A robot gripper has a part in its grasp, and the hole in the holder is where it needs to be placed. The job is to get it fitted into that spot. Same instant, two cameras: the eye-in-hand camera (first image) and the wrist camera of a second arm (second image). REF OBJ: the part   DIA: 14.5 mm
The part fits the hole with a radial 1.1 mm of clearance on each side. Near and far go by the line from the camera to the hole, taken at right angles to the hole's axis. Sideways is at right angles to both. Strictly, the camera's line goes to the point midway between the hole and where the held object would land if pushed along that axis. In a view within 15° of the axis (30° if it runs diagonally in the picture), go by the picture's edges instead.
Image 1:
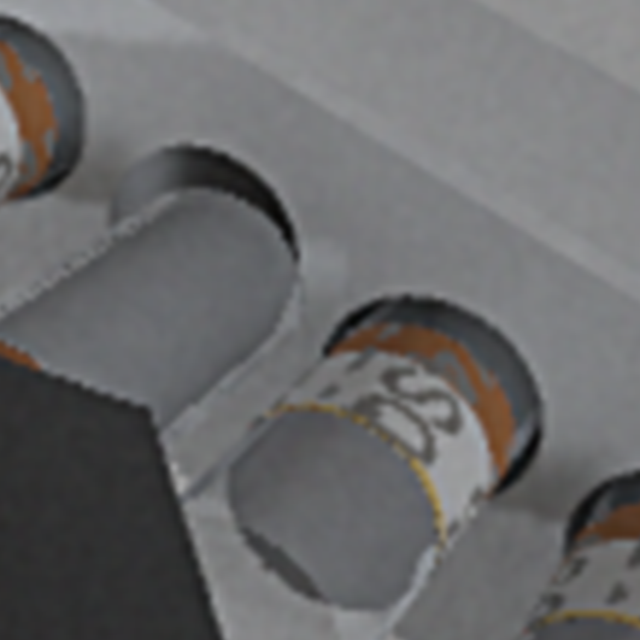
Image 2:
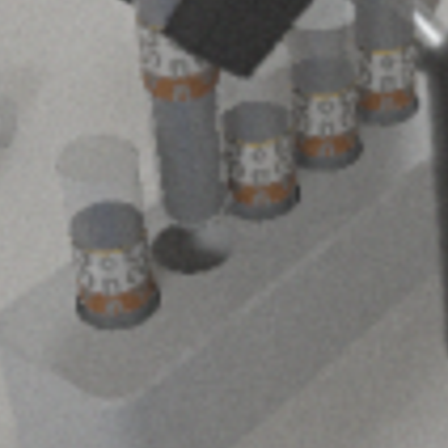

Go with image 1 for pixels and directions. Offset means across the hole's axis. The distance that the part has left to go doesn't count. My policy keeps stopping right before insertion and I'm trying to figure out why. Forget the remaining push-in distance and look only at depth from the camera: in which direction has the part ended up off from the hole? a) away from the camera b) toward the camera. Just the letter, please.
b
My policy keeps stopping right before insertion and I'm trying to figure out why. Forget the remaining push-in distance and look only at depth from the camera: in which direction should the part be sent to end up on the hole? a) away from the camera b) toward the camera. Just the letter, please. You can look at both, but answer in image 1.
a
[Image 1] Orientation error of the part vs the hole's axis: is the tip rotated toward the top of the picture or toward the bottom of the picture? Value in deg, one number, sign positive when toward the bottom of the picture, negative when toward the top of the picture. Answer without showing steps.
0
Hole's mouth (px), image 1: [199, 244]
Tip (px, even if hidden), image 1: [216, 275]
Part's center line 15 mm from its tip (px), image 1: [121, 346]
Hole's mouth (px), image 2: [192, 246]
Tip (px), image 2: [194, 208]
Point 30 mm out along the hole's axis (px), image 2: [179, 126]
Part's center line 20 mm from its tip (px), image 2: [186, 128]
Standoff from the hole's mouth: 0.62 cm
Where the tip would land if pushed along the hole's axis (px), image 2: [197, 231]
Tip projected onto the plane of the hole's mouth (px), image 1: [251, 249]
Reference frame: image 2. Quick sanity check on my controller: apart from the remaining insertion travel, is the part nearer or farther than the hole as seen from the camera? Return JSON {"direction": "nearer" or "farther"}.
{"direction": "farther"}
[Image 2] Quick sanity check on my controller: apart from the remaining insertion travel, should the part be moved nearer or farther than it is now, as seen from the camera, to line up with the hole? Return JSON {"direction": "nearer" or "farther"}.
{"direction": "nearer"}
